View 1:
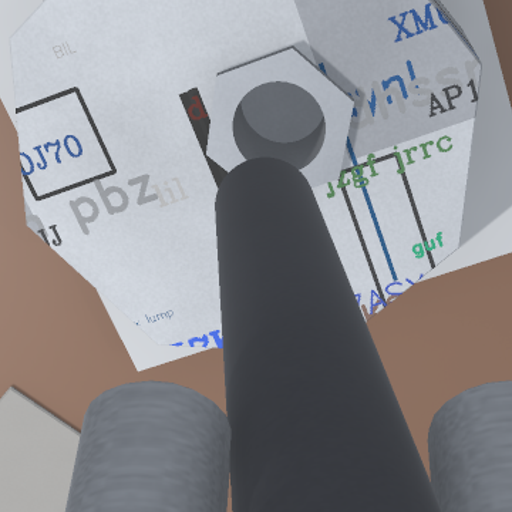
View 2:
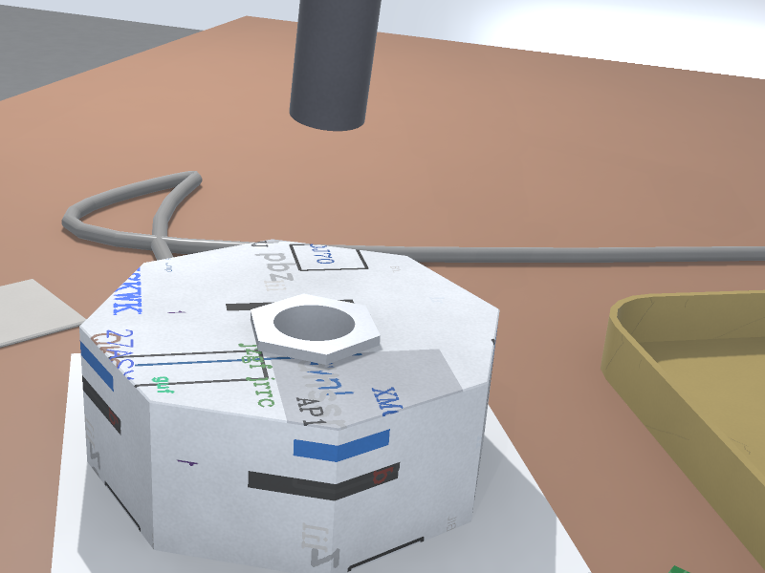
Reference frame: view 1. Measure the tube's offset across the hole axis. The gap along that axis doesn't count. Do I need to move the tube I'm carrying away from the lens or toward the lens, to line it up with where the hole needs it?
I need to move it away from the lens.
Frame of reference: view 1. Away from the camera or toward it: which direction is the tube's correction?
Away from the camera.
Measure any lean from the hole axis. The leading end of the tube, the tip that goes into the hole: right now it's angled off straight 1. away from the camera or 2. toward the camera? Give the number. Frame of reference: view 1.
1
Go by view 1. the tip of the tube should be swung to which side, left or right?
right
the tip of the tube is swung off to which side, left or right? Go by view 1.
left
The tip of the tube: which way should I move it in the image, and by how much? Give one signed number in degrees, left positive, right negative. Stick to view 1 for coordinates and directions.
-6°
